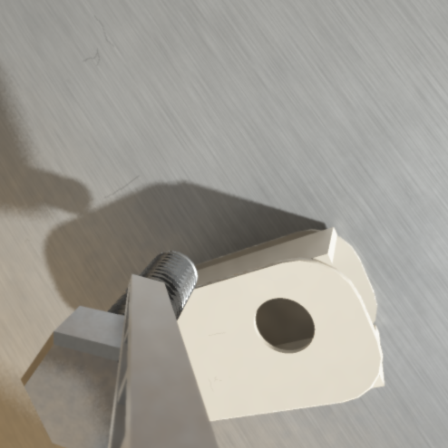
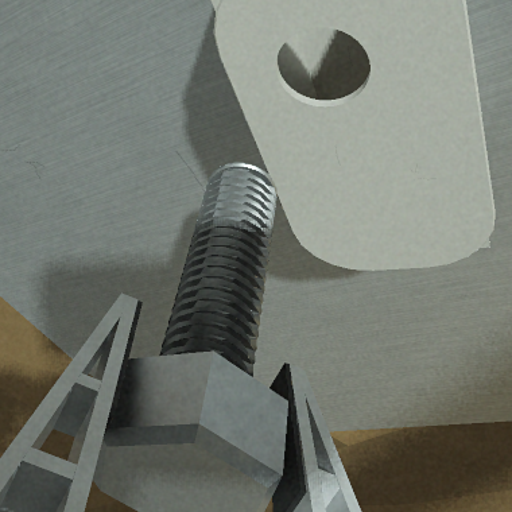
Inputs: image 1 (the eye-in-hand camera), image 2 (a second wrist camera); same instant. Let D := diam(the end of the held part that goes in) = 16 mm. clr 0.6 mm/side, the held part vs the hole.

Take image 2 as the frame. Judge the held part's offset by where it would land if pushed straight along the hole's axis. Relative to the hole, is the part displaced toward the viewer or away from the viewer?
Away from the viewer

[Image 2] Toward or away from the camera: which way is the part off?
Away from the camera

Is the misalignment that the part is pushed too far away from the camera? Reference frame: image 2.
Yes

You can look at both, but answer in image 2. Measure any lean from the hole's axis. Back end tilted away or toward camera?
toward

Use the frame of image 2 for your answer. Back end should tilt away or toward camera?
away

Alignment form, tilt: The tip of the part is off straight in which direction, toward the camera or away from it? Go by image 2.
The tip is off straight by 6° away from the camera.

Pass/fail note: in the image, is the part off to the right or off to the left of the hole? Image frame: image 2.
Off to the left

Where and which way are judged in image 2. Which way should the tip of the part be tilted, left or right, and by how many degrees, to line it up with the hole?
Right, 3 degrees
